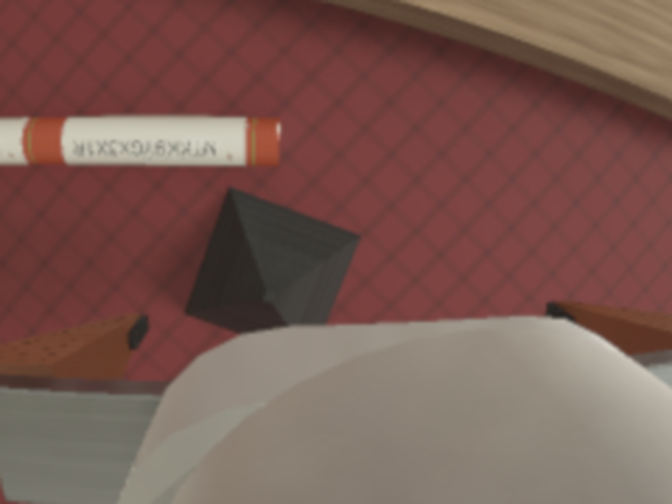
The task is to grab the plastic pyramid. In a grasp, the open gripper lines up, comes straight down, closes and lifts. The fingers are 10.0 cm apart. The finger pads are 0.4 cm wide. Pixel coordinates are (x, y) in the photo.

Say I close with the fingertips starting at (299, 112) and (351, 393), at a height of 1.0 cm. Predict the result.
It slips out of the fingers as they lift.
